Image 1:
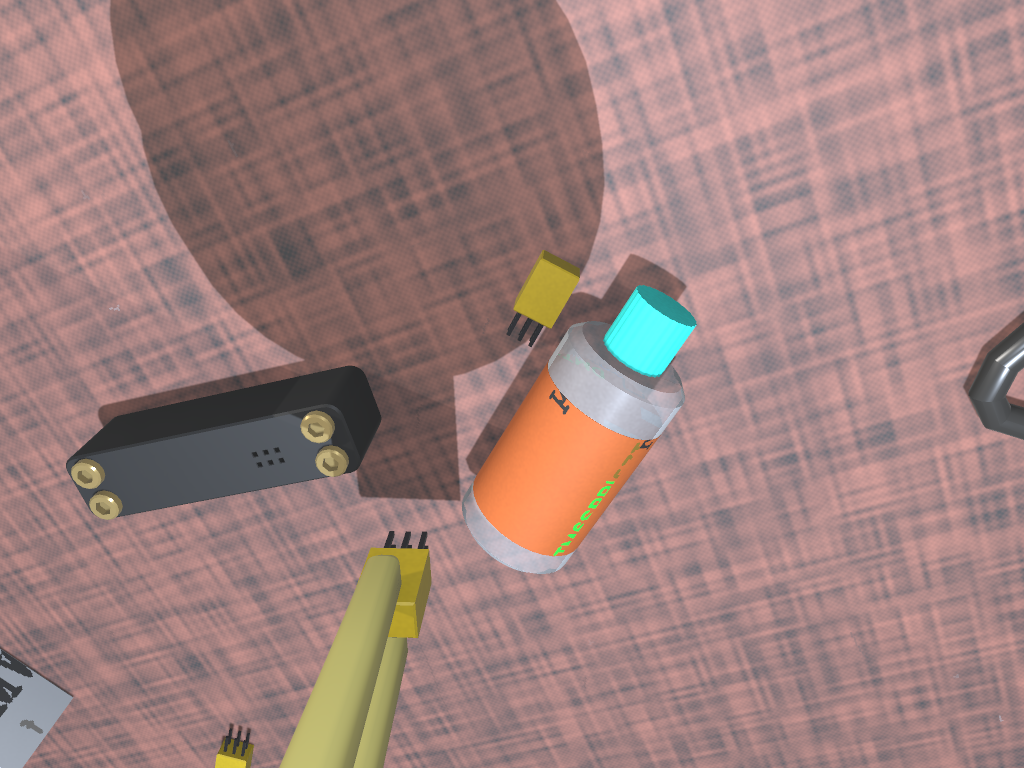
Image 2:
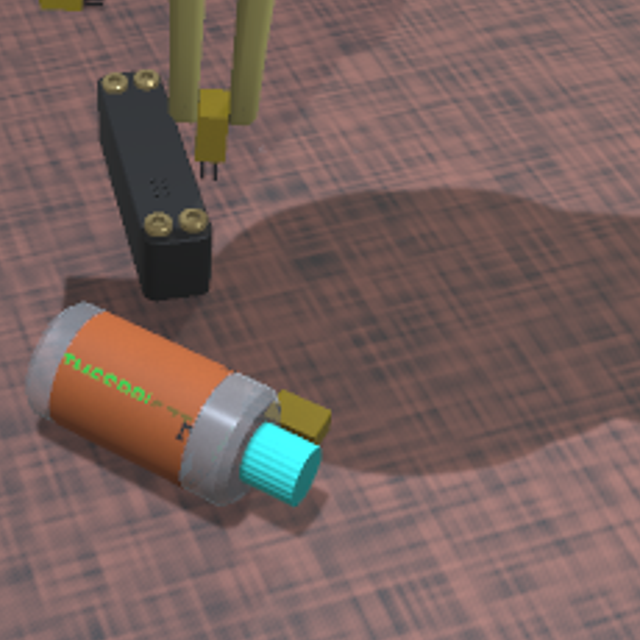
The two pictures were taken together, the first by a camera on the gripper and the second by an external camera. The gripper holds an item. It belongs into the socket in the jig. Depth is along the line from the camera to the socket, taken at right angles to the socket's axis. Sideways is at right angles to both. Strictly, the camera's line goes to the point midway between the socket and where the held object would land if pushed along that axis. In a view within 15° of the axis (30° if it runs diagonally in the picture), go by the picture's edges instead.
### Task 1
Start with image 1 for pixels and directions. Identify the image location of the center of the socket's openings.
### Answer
(268, 457)
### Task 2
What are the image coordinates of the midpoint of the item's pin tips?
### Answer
(409, 540)
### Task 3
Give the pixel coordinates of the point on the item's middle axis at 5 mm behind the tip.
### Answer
(403, 560)
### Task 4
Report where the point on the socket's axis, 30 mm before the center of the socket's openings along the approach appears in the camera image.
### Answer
(206, 547)
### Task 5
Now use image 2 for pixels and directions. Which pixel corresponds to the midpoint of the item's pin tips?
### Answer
(208, 170)
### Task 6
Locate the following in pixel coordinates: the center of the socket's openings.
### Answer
(160, 187)
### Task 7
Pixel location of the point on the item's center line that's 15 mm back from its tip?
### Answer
(212, 114)
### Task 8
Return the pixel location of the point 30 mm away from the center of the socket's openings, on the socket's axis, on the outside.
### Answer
(161, 88)
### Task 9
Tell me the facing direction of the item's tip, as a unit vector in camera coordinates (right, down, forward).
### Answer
[-0.01, 0.75, 0.67]
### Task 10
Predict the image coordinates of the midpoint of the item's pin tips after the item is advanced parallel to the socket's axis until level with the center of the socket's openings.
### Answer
(203, 307)
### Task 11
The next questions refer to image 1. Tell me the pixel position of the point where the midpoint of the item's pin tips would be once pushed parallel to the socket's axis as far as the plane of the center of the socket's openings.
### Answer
(450, 416)
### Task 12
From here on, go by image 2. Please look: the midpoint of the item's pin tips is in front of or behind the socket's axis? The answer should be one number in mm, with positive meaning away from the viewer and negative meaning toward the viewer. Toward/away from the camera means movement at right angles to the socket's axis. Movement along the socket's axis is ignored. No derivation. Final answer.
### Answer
-39.0
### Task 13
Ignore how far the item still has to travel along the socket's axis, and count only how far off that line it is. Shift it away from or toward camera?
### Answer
Away
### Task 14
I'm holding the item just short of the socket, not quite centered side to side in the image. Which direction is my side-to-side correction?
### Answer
Leftward.
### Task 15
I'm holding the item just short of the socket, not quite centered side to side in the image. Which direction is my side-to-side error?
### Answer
Rightward.
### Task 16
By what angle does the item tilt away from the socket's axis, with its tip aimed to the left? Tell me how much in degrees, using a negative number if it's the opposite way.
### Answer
1
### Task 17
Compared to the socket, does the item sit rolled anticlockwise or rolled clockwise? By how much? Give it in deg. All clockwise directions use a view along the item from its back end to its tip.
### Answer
Clockwise, 14 degrees
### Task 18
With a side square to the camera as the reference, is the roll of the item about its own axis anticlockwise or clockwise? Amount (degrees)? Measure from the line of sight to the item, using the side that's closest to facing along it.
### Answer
Can't tell exactly from this view: somewhere between 20 degrees clockwise and 20 degrees anticlockwise. I'd look again from closer, or from another side.
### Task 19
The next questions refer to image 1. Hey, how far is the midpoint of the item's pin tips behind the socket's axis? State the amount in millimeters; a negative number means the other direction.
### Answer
-28.5
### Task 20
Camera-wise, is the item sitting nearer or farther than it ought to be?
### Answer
nearer
